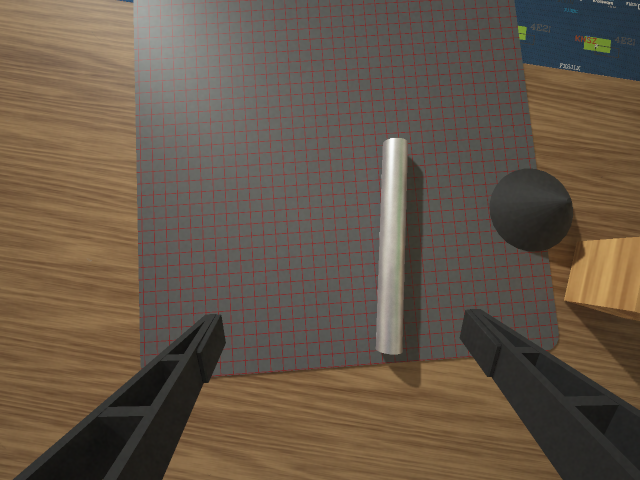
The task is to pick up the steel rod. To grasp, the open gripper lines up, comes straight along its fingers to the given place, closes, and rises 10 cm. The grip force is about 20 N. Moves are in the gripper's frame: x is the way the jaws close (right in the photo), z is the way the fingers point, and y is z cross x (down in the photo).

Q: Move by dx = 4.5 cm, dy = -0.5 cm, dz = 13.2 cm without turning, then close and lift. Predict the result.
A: It's held firmly, and lifts cleanly.

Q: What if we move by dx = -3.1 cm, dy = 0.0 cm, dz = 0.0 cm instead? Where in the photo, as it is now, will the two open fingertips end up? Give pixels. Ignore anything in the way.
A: (147, 330) and (386, 325)

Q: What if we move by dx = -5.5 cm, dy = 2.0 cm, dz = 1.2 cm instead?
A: (120, 348) and (326, 344)
